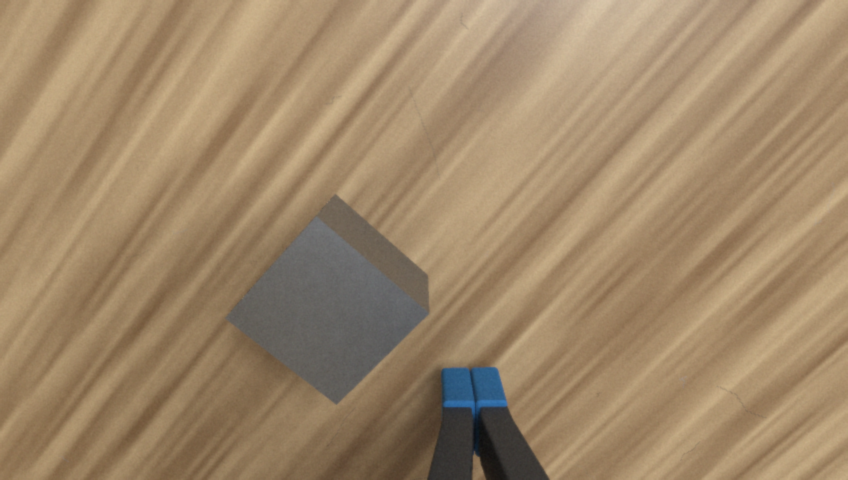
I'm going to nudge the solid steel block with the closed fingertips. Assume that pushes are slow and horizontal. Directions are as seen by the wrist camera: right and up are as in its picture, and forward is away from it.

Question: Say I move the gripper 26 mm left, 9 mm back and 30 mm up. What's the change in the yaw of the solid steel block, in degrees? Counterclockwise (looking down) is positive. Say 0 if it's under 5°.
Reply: 23
